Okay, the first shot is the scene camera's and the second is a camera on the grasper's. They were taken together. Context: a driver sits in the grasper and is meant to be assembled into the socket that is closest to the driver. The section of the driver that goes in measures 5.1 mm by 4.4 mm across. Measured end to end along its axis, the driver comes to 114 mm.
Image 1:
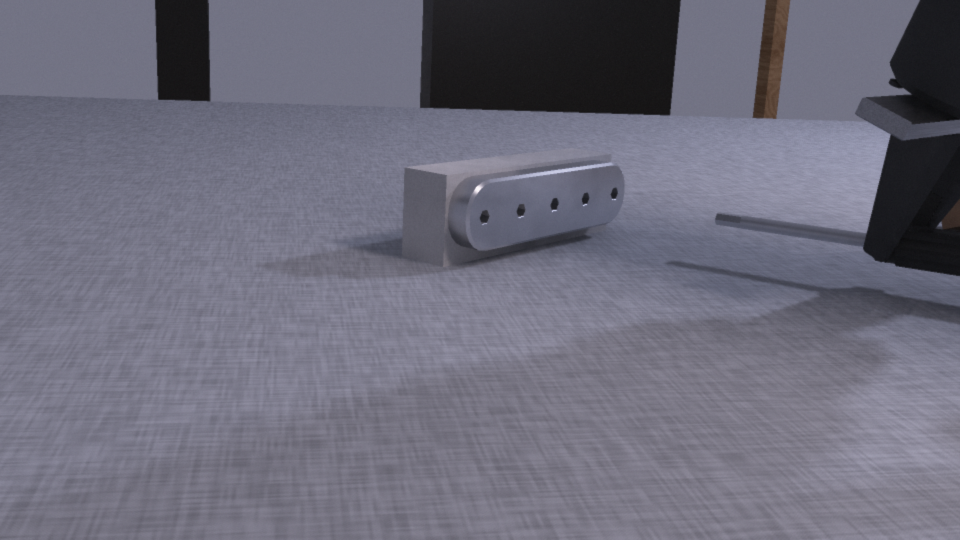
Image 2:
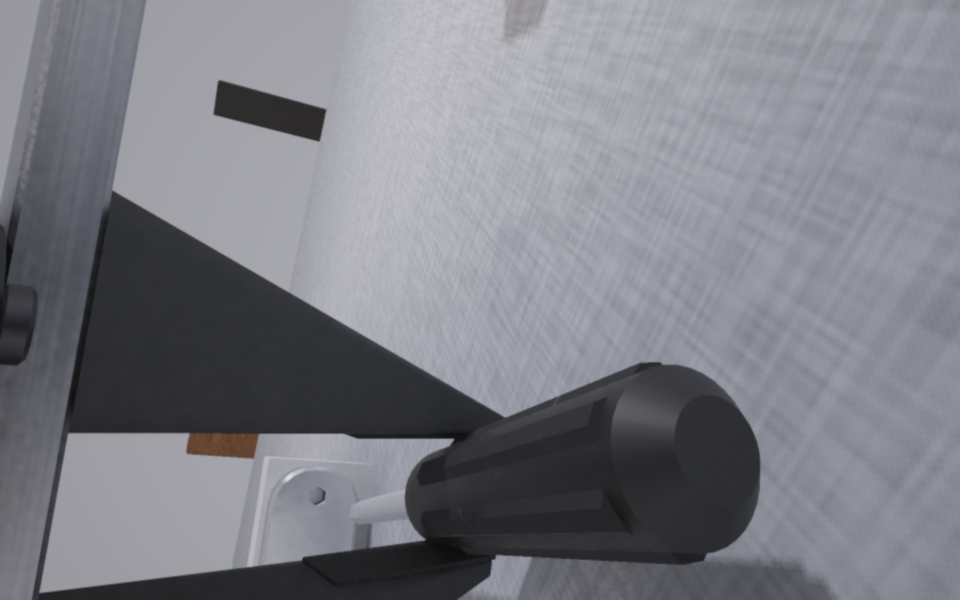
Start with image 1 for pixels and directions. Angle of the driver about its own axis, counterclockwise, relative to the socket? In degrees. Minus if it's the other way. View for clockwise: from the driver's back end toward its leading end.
1

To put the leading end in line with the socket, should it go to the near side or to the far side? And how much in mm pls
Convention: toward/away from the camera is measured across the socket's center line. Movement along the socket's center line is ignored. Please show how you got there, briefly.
Leading end at [716, 218], socket at [614, 193]
Gap along the axis ≈ 47.2 mm
Pushed straight in, it lands at [614, 199]
Its miss has a component of 0.7 px to the far side
Scale that way ≈ 1.3 px/mm
Offset = 0.7 / 1.3 = 0.5 mm
So: 0.5 mm to the near side

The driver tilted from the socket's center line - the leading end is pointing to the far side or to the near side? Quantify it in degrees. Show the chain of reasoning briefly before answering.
If it were straight, the driver would be seen about 64° from end-on
It's seen about 71° from end-on
Its back end leans 71 - 64 = 7° to the far side, so its leading end points to the near side
So: 7 degrees to the near side
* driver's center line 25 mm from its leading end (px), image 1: [781, 227]
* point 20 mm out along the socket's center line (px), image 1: [656, 201]
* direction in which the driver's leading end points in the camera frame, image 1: [-0.84, -0.17, 0.52]
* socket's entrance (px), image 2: [317, 496]
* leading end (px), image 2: [359, 512]
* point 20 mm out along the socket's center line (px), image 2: [328, 502]
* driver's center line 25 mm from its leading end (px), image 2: [387, 507]
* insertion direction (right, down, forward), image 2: [-0.39, 0.21, 0.90]
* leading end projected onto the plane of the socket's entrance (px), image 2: [326, 496]

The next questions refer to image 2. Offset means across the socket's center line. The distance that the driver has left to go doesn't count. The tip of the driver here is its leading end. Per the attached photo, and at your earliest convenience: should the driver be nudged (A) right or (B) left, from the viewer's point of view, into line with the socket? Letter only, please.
B

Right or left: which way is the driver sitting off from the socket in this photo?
right
